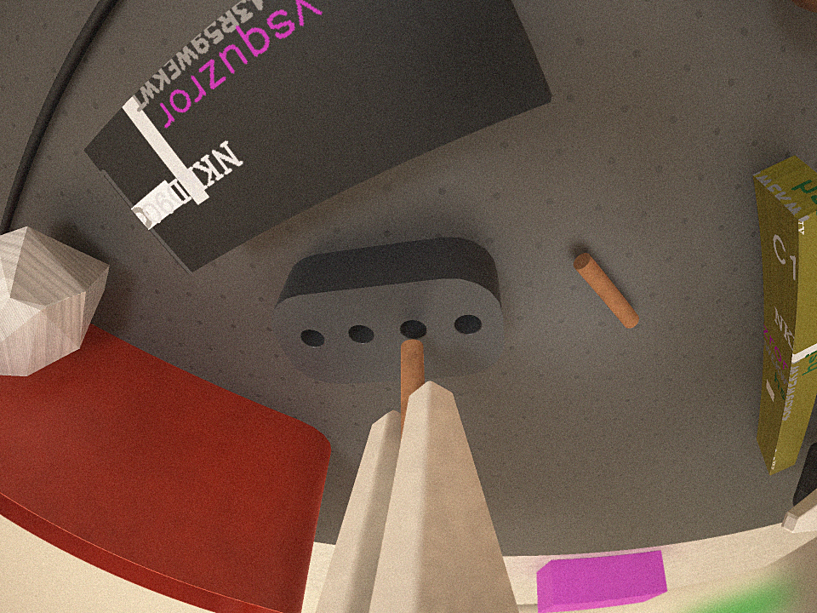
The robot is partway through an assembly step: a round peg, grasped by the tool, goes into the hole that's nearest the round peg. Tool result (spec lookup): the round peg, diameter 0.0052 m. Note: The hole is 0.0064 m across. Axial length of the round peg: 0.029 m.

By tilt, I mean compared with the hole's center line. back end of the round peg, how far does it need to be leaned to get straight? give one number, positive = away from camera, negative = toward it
-4°

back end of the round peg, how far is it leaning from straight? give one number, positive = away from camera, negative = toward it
+4°

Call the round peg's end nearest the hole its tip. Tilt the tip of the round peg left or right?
Right
